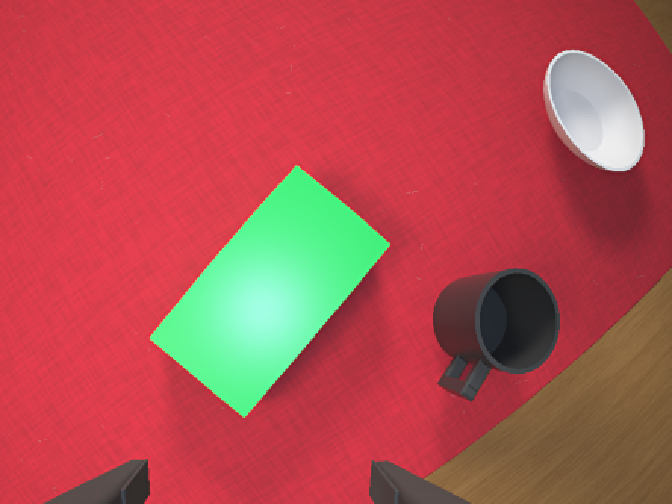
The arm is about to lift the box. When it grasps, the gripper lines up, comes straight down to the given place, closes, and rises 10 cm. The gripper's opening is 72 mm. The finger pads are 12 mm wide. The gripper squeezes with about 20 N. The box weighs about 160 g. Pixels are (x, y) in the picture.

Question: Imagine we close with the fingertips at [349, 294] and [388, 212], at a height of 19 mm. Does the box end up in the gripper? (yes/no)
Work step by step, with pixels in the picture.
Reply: Way in: a finger hits the box at [350, 288].
Answer: no
